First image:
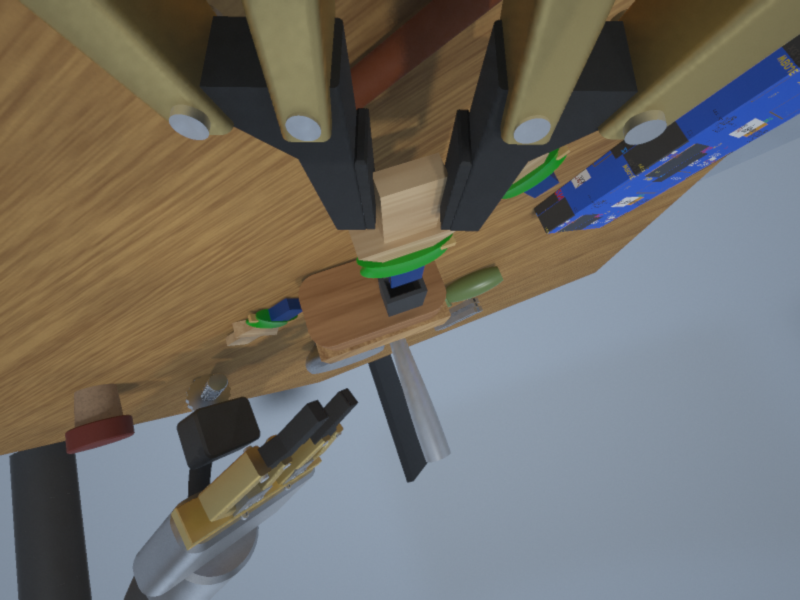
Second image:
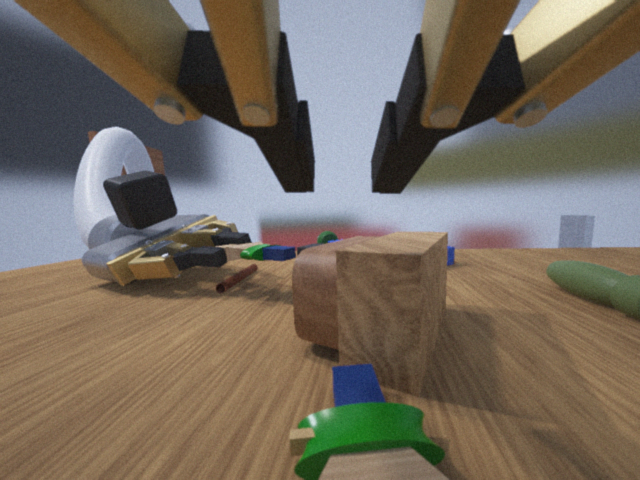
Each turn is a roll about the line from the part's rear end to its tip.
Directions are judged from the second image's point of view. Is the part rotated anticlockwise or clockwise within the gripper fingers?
Clockwise

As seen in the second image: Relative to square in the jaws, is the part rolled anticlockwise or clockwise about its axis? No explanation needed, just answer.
Clockwise

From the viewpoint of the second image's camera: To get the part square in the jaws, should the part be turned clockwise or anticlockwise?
Anticlockwise

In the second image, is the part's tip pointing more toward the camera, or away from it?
Toward

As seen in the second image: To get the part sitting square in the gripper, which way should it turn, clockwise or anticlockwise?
Anticlockwise
